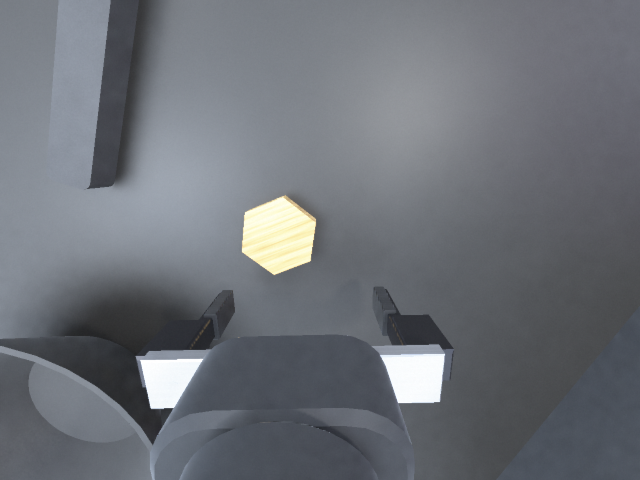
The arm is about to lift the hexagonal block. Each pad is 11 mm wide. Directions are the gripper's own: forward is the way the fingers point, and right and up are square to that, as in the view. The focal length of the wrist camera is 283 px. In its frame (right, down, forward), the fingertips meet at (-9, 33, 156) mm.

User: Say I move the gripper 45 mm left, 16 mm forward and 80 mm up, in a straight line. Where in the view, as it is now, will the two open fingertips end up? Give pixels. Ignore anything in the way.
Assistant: (143, 151) and (286, 148)

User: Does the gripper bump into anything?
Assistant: No

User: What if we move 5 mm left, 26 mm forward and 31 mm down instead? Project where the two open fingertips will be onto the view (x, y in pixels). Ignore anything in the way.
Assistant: (243, 325) and (357, 322)

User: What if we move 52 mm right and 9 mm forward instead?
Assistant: (329, 291) and (459, 288)

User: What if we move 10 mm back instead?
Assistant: (229, 309) and (376, 306)

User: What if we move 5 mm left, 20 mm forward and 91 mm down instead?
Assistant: (247, 406) and (356, 403)

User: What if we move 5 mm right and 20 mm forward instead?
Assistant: (251, 285) and (373, 282)

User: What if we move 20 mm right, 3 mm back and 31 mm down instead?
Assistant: (273, 352) and (406, 349)

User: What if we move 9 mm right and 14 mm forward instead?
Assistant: (256, 289) and (383, 287)
